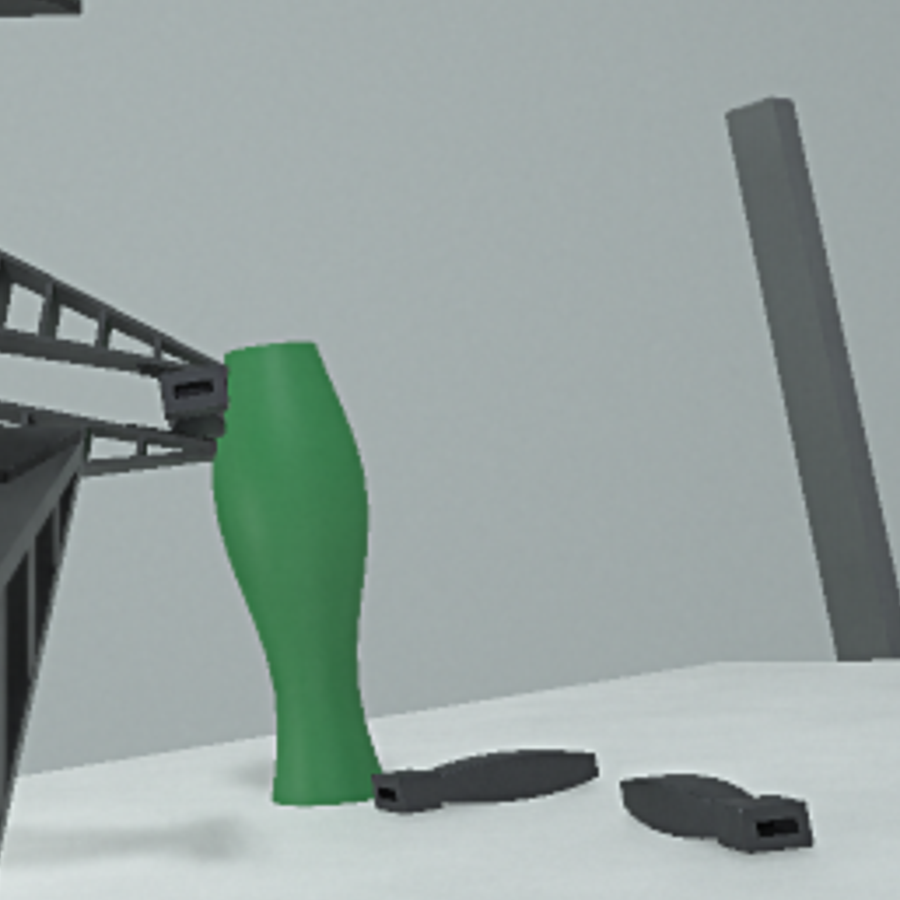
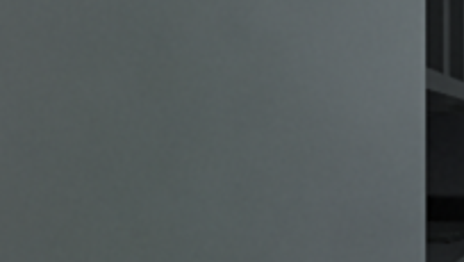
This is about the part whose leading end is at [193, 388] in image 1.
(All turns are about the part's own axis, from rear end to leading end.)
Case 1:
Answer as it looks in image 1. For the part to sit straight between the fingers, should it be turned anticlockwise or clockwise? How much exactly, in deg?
19.4° clockwise
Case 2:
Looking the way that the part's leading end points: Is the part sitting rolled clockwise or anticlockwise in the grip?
Clockwise
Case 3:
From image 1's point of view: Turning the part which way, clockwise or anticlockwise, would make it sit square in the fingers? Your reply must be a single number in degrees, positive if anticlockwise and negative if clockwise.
-19.4
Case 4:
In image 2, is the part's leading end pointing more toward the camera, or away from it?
Away
